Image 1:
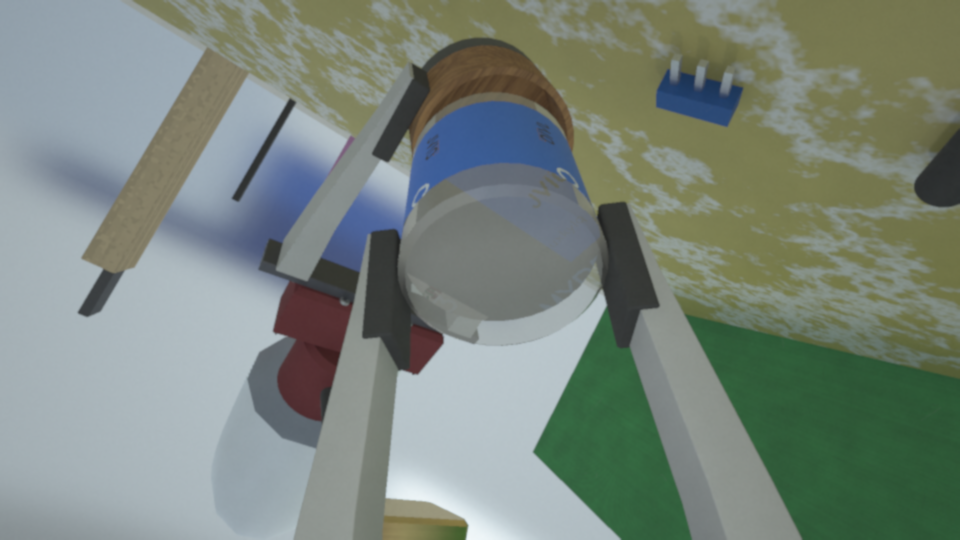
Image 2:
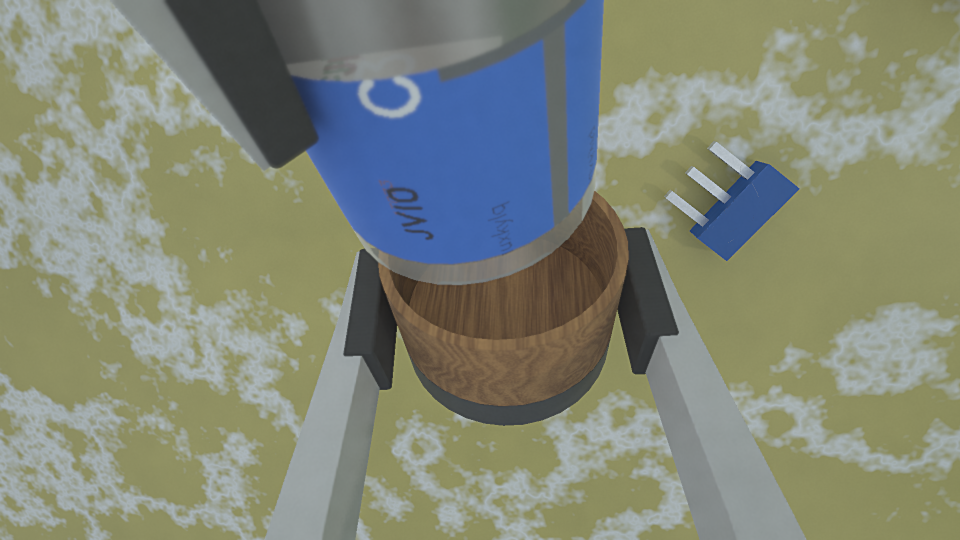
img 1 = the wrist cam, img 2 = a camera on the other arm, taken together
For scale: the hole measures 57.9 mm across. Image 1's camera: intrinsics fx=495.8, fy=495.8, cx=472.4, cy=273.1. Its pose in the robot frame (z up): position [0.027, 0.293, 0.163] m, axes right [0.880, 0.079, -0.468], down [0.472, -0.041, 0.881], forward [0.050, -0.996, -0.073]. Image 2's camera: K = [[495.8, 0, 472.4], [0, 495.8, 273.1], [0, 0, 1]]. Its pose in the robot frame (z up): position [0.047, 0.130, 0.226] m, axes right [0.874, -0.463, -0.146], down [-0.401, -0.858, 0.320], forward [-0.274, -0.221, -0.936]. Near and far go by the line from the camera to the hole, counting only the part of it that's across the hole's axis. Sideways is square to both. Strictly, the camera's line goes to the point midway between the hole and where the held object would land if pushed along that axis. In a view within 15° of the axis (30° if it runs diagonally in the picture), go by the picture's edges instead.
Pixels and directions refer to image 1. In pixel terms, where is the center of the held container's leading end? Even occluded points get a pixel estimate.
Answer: (491, 168)
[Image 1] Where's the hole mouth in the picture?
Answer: (494, 151)
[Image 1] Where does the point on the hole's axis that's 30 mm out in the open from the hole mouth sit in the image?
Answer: (510, 189)
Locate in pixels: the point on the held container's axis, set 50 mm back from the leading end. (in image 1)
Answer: (501, 257)
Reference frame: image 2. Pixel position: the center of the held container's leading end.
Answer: (470, 186)
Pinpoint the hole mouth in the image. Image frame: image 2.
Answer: (500, 242)
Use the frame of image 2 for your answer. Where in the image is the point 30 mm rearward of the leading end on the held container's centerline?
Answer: (440, 69)
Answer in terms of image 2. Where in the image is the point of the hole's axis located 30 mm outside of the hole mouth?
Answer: (493, 144)
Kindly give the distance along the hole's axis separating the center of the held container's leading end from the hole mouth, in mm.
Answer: 19 mm
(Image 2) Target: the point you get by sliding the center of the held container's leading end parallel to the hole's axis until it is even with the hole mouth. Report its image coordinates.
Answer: (477, 244)
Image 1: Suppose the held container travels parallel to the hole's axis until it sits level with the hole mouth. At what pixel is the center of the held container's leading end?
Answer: (481, 145)
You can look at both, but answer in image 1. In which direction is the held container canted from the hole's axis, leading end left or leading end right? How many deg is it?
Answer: Right, 7 degrees
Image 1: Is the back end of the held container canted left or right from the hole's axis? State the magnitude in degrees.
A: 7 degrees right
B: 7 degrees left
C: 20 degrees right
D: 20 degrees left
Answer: B
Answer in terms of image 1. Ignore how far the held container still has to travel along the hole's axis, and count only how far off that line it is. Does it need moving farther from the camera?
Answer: Yes.
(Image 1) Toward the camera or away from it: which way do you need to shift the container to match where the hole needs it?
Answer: Away
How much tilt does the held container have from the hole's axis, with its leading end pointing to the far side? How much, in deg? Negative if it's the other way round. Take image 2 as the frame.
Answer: 5
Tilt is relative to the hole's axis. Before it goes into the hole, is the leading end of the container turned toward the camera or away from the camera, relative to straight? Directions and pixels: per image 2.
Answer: away
